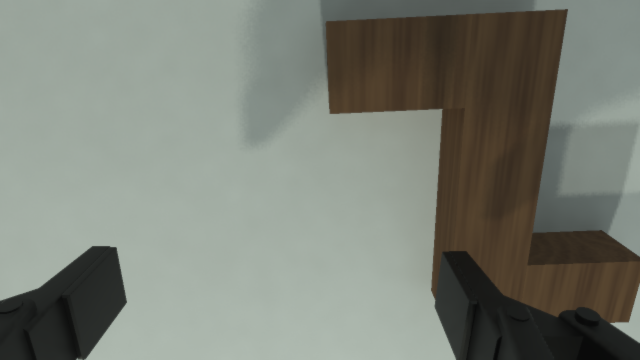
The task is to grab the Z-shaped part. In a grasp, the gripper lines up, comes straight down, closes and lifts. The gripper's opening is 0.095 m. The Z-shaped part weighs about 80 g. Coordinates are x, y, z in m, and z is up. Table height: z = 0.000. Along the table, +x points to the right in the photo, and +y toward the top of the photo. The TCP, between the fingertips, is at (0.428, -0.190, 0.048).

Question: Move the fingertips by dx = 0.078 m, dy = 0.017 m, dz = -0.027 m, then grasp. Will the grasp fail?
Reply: No
